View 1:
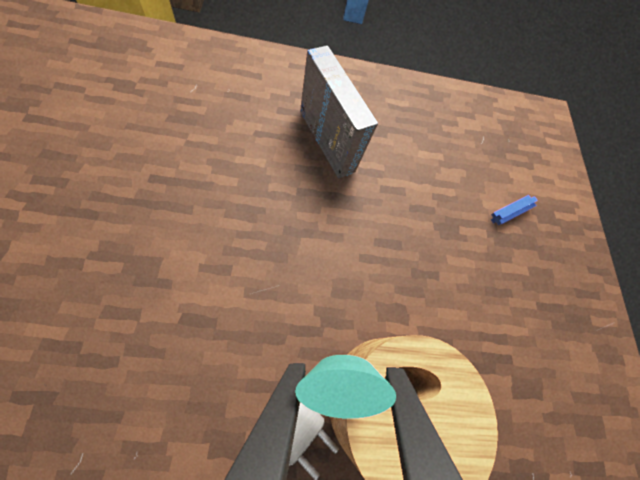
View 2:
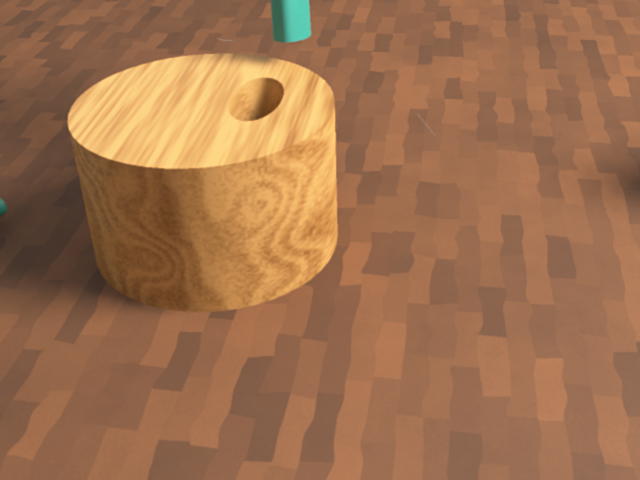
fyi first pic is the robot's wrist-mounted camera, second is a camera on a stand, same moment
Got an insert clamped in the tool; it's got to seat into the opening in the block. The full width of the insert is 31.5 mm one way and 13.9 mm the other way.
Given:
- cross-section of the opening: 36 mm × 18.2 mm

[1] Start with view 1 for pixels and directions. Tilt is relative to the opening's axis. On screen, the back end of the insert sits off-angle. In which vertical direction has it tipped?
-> Down

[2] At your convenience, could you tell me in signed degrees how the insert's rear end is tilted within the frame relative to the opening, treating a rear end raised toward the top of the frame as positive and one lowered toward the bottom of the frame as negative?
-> -5°

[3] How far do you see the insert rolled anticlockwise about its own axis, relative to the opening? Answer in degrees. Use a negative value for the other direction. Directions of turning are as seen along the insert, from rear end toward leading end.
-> 3

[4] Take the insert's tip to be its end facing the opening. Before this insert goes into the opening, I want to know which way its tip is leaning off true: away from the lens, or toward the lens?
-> Away from the lens

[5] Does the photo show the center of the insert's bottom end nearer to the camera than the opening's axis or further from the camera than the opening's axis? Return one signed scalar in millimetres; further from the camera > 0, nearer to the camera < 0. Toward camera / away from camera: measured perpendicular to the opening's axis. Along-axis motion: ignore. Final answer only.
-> -43.2
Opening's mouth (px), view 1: (413, 383)
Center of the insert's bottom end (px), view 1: (345, 367)
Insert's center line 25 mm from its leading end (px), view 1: (345, 373)
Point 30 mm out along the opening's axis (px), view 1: (439, 389)
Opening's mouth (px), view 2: (256, 98)
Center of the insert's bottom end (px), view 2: (292, 36)
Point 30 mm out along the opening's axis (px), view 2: (250, 14)
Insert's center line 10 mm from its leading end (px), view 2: (290, 9)
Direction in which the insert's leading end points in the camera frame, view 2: [0.06, 0.94, 0.35]
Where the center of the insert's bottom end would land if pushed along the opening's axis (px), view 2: (293, 51)
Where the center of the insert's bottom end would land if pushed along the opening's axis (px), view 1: (342, 367)

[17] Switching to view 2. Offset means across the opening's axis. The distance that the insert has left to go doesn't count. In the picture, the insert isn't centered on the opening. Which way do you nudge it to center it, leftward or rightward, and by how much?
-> Leftward, 14.3 mm
